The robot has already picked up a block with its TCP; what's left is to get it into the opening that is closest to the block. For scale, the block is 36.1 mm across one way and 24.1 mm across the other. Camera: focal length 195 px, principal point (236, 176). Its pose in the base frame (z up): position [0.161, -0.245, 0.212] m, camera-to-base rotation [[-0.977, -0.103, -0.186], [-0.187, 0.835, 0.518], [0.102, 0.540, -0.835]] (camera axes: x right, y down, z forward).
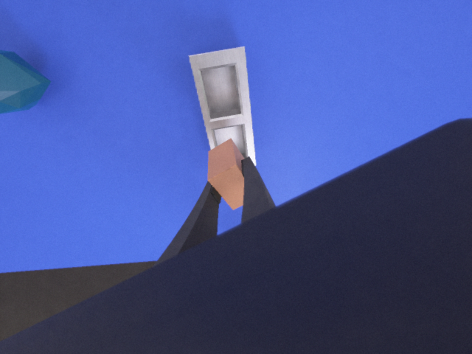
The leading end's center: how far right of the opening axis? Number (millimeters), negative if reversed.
-3.4
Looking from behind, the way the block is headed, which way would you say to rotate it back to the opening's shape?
Clockwise.
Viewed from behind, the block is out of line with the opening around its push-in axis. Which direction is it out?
Counterclockwise
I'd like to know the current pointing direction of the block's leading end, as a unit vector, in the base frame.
[0.00, -0.02, -1.00]
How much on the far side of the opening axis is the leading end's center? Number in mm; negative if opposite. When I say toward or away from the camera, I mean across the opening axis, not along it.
-4.1
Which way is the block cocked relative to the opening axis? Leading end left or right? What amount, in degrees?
0 degrees
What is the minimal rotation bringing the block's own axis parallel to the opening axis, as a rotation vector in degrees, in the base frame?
[1, 0, 0]
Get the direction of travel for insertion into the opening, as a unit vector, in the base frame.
[0.00, 0.00, -1.00]
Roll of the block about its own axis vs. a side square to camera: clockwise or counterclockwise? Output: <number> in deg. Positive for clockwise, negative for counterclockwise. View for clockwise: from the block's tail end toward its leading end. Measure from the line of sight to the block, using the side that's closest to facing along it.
-23
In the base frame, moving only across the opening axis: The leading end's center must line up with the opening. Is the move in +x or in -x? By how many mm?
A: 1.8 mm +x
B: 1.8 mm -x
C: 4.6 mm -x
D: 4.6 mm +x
C
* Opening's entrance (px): (231, 147)
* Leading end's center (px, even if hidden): (229, 159)
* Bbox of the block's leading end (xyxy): [209, 138, 248, 177]
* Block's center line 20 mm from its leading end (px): (231, 170)
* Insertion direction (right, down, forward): [-0.10, -0.54, 0.84]
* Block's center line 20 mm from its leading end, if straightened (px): (231, 169)
